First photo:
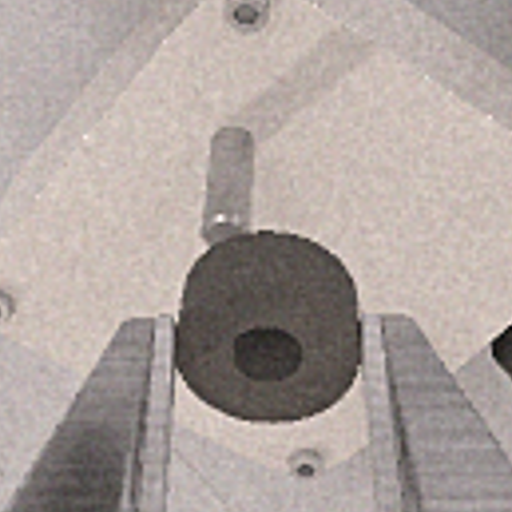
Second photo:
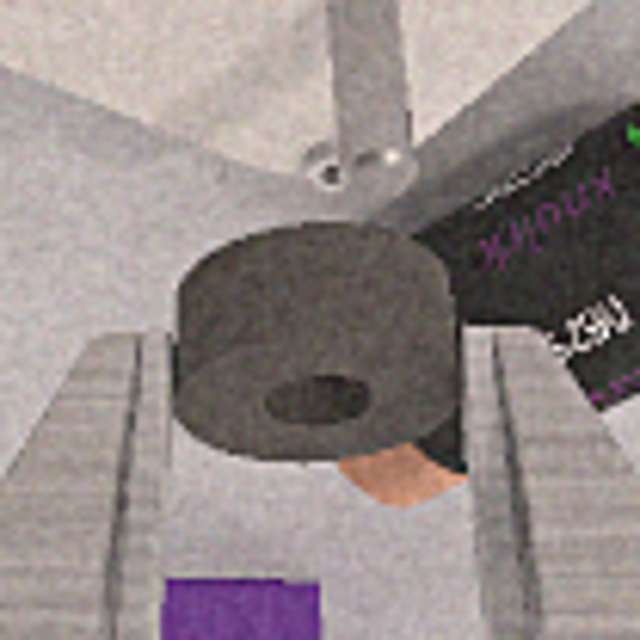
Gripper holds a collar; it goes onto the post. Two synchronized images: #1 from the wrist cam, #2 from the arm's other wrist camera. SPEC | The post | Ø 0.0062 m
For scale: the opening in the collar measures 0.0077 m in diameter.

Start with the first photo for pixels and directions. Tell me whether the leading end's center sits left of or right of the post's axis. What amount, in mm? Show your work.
Leading end at (270, 299), post at (225, 237)
Gap along the axis ≈ 9.4 mm
Pushed straight on, it lands at (271, 239)
Its miss has a component of 46.1 px right
Scale that way ≈ 8.22 px/mm
Offset = 46.1 / 8.22 = 5.6 mm
Answer: Right, 5.6 mm
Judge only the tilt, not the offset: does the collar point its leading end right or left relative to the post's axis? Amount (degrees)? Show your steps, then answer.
Leading end at (270, 299)
10 mm back along its center line: (266, 369)
If it were straight, that would be at (268, 374)
The difference has a component of 2.5 px left
At about 9.58 px/mm, that's 2.5 / 9.58 = 0.3 mm
Its back end leans asin(0.3 / 10) = 2° that way, so its leading end points right
Answer: Right, 2 degrees
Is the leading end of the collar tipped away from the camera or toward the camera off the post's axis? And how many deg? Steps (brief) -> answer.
If it were straight, the collar would be seen about 47° from end-on
It's seen about 43° from end-on
Its back end leans 47 - 43 = 4° toward the camera, so its leading end points away from the camera
Answer: Away, 4 degrees
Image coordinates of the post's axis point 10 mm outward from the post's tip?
(220, 301)
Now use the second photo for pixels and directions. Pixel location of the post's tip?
(379, 181)
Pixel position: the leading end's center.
(312, 292)
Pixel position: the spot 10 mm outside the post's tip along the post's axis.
(389, 298)
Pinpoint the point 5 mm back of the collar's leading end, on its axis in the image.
(316, 358)
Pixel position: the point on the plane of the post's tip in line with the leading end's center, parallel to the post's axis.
(306, 182)
